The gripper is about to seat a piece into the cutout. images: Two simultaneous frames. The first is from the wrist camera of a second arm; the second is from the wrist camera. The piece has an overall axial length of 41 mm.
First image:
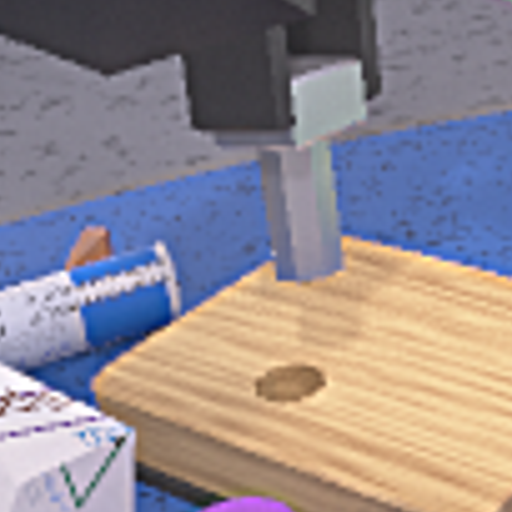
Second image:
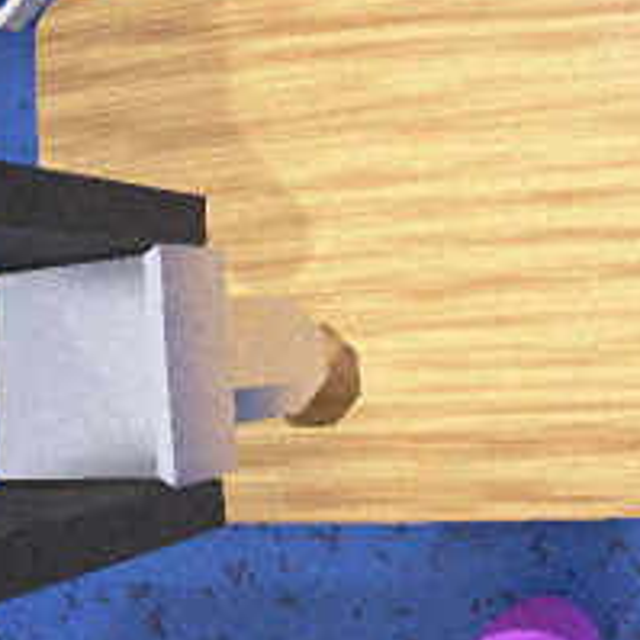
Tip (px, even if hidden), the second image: (277, 357)
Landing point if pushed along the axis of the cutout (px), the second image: (340, 339)
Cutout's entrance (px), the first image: (289, 383)
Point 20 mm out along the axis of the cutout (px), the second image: (257, 394)
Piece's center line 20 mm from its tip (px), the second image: (188, 363)
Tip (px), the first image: (309, 272)
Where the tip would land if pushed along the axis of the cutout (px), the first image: (322, 377)

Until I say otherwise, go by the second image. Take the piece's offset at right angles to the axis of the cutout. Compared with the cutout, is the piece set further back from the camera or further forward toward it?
Further forward

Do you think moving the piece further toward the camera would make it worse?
Yes
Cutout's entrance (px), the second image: (310, 376)

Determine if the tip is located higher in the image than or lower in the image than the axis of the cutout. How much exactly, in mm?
3.6 mm higher
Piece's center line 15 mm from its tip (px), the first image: (299, 199)

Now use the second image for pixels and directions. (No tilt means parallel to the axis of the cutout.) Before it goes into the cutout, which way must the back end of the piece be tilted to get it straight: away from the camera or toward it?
The back end must be tilted 5° toward the camera.

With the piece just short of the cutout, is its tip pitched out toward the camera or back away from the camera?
Out toward the camera

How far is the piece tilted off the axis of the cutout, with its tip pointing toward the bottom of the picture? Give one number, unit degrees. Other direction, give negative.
6

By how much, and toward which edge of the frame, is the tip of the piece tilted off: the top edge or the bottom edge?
6° toward the bottom edge
